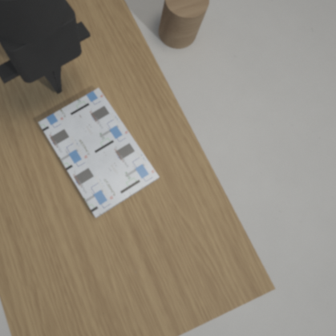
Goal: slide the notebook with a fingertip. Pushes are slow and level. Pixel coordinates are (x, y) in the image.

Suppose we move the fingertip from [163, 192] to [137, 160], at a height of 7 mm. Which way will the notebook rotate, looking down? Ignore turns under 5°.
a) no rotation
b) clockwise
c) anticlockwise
c

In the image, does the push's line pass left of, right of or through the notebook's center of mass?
Right of it

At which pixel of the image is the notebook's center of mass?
[97, 150]
